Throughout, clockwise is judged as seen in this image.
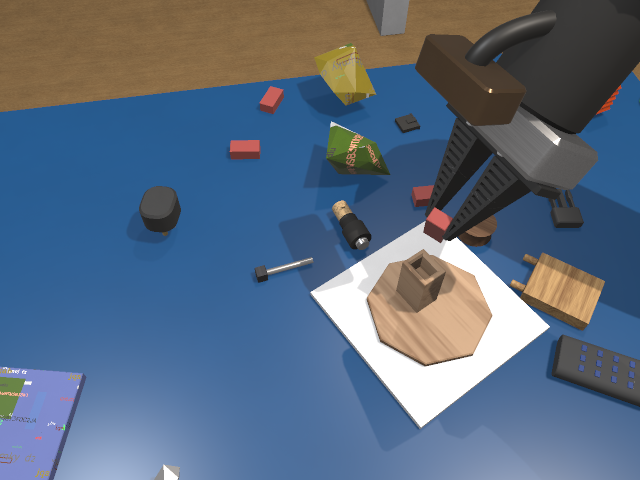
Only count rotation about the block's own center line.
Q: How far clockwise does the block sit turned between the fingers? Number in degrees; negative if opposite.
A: -26.3

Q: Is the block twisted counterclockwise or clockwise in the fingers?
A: counterclockwise

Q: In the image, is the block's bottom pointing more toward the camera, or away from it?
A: away
